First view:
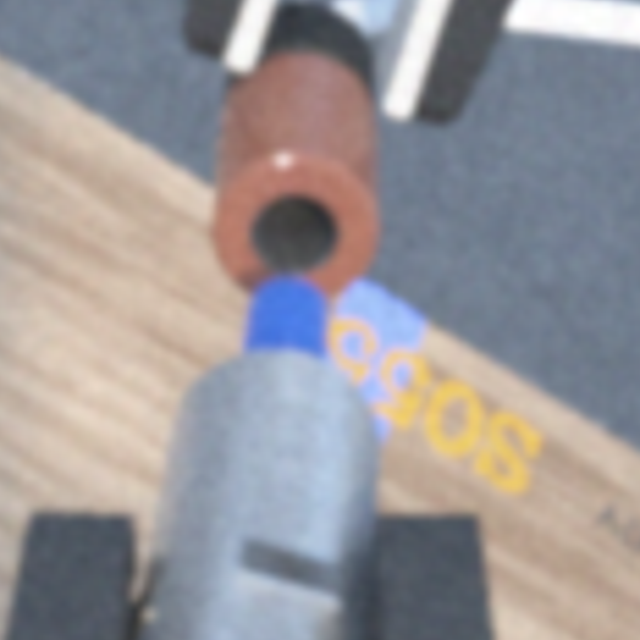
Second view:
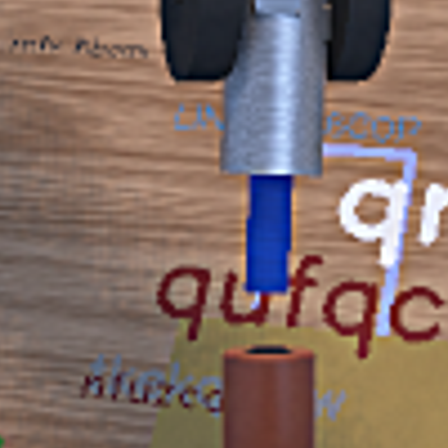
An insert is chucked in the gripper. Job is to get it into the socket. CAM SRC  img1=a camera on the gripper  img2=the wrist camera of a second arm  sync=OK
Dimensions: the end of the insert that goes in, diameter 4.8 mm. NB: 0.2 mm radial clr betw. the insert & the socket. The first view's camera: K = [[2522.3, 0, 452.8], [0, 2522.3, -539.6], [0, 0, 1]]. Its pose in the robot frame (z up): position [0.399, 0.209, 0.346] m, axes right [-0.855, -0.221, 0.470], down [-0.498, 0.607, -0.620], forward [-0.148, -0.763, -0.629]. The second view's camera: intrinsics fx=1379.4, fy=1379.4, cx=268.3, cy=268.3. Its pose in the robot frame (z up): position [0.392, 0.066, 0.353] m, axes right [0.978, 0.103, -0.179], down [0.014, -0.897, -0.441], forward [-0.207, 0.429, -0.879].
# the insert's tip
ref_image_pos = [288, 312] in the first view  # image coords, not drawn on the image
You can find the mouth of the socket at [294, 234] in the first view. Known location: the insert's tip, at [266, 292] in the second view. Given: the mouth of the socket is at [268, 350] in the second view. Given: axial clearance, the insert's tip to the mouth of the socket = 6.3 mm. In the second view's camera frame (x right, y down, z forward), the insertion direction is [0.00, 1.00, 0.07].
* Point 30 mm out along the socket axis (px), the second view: [268, 74]
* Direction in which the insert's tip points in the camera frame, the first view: [-0.01, -0.21, 0.98]
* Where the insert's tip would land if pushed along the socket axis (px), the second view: [266, 349]
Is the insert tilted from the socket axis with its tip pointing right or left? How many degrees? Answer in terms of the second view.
Left, 2°
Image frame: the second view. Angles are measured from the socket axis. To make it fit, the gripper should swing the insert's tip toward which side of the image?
Right
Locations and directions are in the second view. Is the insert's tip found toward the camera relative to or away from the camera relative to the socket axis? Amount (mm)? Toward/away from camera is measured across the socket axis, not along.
Away, 1.5 mm
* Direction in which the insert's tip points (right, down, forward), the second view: [-0.04, 1.00, 0.06]
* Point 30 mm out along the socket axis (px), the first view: [283, 549]
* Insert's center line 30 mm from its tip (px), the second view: [276, 18]
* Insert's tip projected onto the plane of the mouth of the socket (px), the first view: [290, 256]
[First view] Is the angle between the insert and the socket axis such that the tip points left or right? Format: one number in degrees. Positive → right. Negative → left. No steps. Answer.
2
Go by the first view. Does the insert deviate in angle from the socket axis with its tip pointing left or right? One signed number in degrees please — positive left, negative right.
-2
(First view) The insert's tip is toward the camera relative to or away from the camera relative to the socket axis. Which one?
Away
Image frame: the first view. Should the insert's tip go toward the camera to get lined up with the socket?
Yes
